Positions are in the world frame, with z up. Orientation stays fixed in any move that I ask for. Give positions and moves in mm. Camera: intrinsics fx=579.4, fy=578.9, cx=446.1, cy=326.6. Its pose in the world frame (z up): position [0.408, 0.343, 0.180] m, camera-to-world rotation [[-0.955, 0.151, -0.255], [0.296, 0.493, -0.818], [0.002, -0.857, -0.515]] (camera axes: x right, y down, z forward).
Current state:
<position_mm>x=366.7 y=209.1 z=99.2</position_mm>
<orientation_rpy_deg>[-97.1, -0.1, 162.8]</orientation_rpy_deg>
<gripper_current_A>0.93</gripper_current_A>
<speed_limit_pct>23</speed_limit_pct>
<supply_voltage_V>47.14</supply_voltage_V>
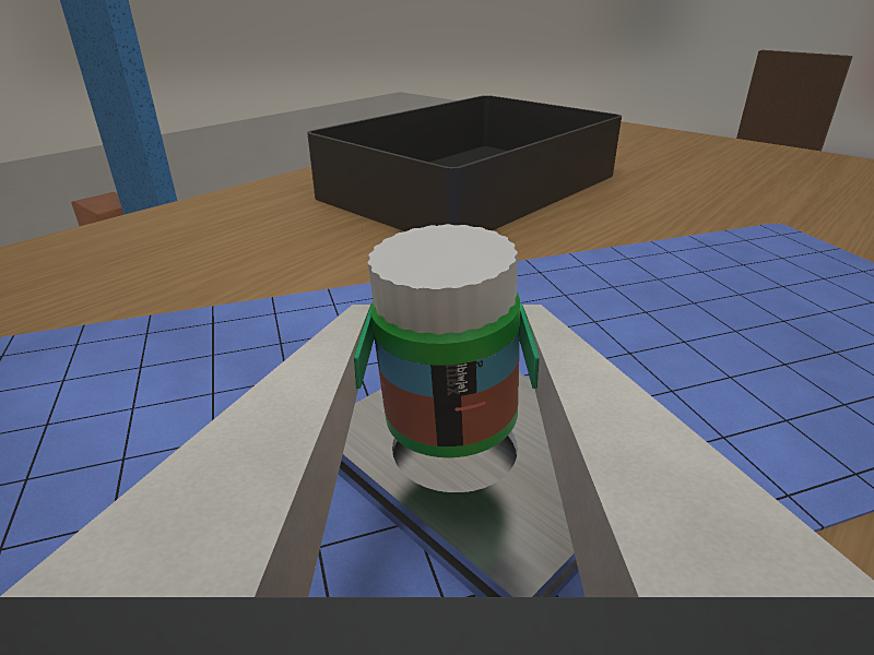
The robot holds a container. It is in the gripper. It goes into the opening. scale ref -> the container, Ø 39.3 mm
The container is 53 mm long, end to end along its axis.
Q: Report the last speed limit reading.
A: 23%

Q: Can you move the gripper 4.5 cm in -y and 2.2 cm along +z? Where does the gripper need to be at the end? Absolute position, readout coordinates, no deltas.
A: x=366.7 y=164.1 z=121.2

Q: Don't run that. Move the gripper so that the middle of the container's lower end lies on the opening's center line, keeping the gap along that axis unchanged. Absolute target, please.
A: x=362.8 y=200.7 z=99.2
